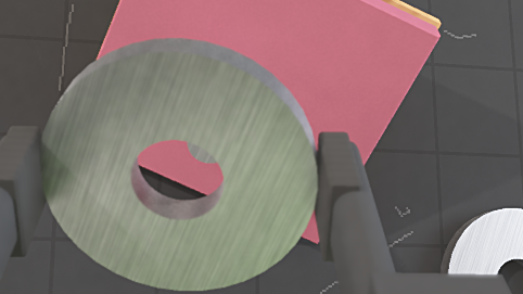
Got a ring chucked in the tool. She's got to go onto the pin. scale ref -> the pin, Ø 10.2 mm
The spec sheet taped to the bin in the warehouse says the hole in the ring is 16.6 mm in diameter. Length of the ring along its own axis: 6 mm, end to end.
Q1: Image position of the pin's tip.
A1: [209, 143]
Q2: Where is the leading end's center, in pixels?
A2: [182, 162]
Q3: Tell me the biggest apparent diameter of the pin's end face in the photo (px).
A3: 44
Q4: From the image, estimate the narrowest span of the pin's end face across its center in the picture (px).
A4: 40
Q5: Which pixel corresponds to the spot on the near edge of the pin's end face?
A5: [215, 124]
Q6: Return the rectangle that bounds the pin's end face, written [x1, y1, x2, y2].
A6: [187, 123, 231, 163]
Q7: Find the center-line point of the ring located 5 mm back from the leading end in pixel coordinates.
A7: [178, 176]
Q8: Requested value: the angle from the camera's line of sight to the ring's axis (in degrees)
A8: 32
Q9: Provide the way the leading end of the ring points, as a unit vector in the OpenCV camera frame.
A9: [0.07, -0.46, 0.88]
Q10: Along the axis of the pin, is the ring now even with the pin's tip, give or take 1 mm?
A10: No
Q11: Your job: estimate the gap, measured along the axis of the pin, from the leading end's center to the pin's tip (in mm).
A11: 34.9
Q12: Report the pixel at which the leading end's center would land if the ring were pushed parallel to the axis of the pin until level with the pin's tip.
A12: [205, 93]
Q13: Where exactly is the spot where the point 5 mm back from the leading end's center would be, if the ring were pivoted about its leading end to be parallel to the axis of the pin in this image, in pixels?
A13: [178, 174]
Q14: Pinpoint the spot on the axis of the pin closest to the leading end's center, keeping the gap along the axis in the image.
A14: [187, 220]
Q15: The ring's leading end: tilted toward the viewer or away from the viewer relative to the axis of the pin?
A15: Toward
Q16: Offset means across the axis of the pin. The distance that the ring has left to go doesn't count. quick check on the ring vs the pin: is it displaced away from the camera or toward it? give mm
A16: toward the camera, 11.6 mm
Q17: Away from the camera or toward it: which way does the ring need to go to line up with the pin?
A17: away
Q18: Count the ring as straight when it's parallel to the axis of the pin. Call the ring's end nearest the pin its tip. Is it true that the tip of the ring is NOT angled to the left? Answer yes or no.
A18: no
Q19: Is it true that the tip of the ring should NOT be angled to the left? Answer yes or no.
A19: yes
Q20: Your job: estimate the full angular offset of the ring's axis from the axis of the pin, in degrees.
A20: 5
